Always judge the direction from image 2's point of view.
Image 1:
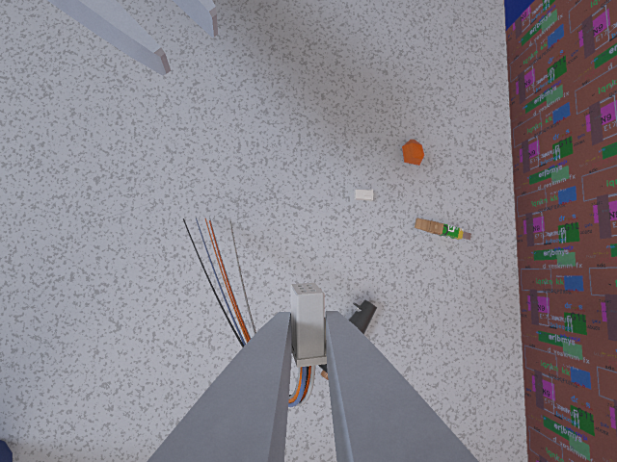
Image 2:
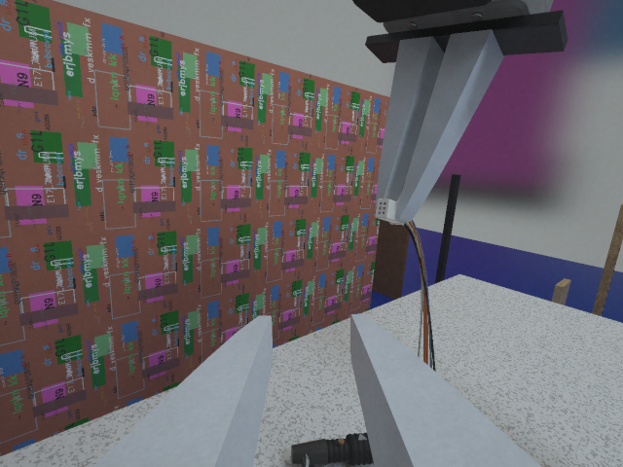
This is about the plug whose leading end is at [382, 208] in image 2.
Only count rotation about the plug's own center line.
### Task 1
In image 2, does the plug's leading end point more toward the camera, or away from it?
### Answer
toward
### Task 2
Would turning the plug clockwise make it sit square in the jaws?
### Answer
yes
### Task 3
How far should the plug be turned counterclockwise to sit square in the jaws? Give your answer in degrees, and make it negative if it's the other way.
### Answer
-12
